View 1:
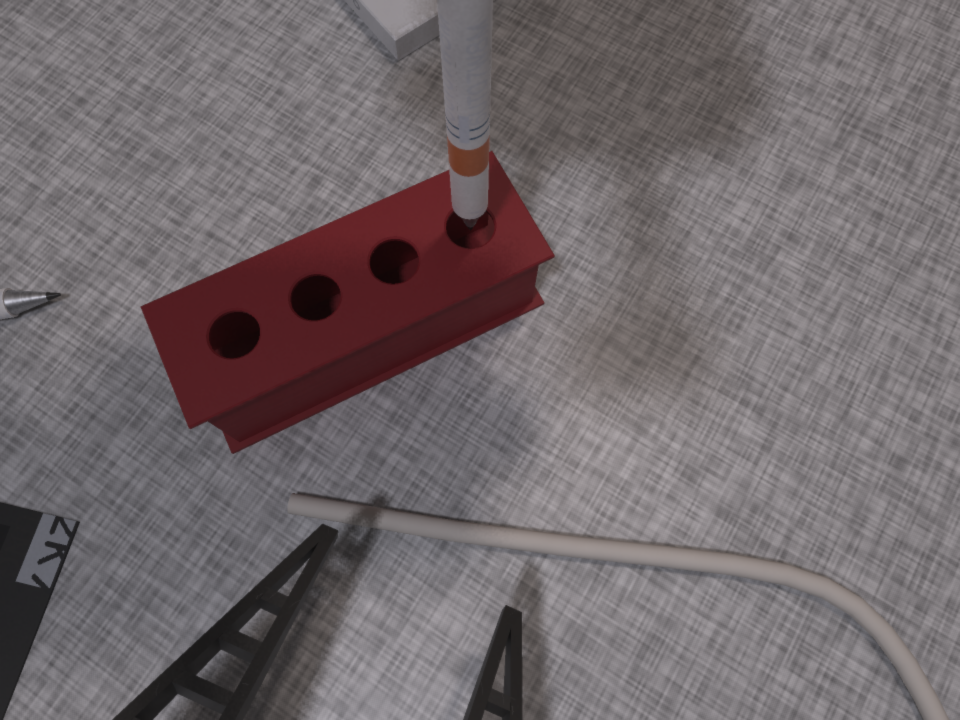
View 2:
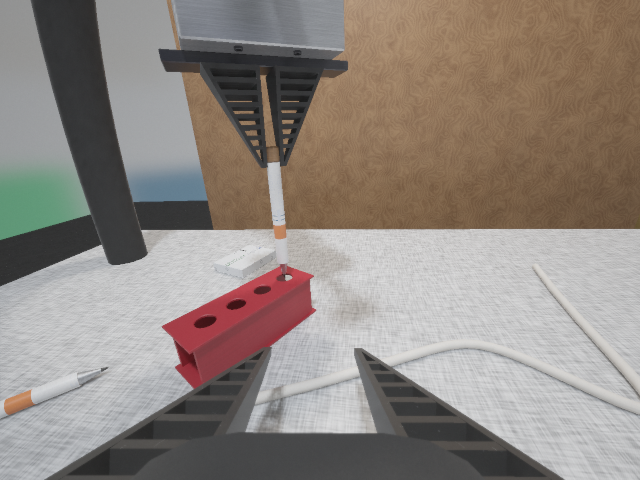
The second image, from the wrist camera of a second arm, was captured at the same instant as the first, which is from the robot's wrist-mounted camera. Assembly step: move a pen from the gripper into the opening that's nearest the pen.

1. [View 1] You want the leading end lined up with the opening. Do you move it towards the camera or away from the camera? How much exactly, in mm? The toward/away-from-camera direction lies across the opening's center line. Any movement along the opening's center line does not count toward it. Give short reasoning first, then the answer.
View 1: leading end at (470, 228), opening at (470, 225)
View 2: leading end at (284, 277), opening at (284, 277)
Let g be the gap along the axis, d the offset away from view 1's camera, and s the offset to the right in view 1
s ≈ 0.1 mm
In view 1 it looks -0.9 mm out along the axis: 0.47 g + 0.88 d = -0.9
In view 2 it looks -0.4 mm out along the axis: 0.88 g + 0.45 d + 0.12 s = -0.4
Solving: g = 0.1 mm, d = -1.1 mm
Final answer: away, 1.1 mm

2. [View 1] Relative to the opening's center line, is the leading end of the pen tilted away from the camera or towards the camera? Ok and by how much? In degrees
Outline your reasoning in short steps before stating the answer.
If it were straight, the pen would be seen about 28° from end-on
It's seen about 26° from end-on
Its upper end leans 28 - 26 = 2° towards the camera, so its leading end points away from the camera
Final answer: away, 2 deg
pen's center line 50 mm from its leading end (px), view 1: (468, 127)
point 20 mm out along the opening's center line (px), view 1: (469, 188)
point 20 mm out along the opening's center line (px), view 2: (281, 255)
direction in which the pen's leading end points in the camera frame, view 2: [0.04, 0.92, 0.38]
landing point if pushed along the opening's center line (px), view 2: (284, 277)
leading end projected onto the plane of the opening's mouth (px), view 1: (470, 229)
